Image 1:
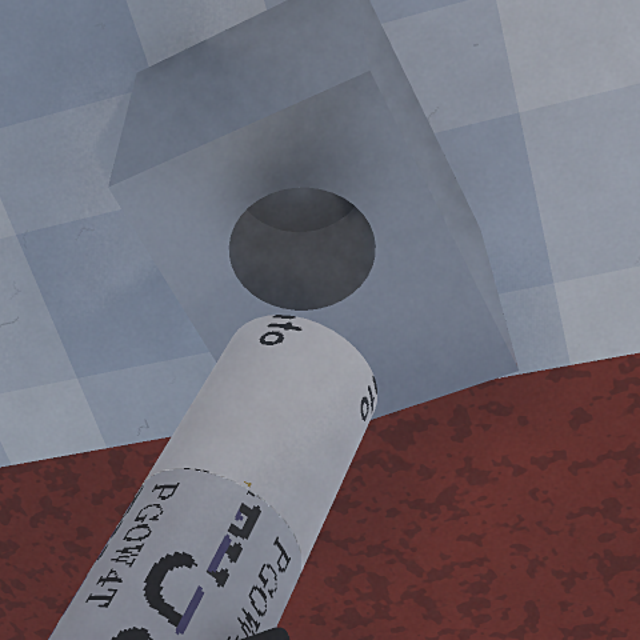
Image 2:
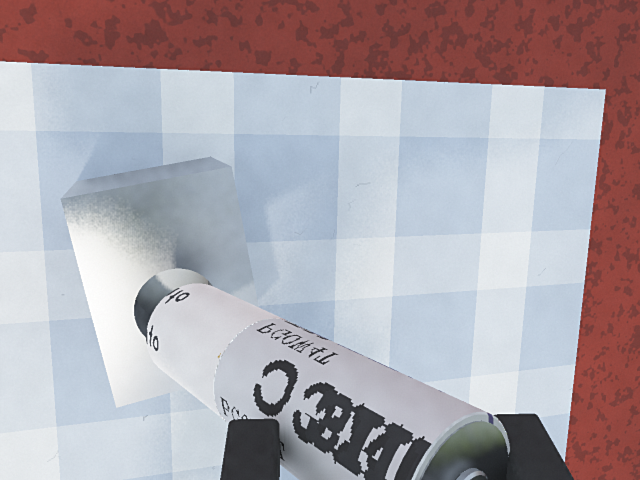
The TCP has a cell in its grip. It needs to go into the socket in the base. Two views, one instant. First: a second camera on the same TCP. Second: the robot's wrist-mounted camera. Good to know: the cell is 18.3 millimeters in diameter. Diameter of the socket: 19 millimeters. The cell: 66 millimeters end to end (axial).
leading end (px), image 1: [301, 374]
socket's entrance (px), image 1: [301, 250]
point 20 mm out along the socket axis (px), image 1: [303, 338]
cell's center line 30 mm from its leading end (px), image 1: [202, 562]
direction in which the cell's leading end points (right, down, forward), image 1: [0.48, -0.56, 0.68]
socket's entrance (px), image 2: [177, 308]
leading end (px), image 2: [191, 329]
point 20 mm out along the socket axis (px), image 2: [184, 339]
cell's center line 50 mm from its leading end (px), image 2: [367, 437]
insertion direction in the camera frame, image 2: [-0.30, -0.19, 0.94]
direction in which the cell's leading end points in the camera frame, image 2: [-0.62, -0.16, 0.77]
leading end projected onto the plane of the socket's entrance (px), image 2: [181, 296]
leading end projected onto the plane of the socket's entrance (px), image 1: [299, 271]
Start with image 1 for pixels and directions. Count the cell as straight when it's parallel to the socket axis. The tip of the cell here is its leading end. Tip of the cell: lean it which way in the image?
Left
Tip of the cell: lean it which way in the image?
Left
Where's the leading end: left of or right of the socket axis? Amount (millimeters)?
left, 0.4 mm
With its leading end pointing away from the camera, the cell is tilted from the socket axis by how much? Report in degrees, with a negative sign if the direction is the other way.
-5
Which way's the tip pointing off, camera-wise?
Toward the camera.
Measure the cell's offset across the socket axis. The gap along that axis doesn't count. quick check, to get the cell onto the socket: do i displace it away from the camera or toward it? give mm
toward the camera, 3.2 mm
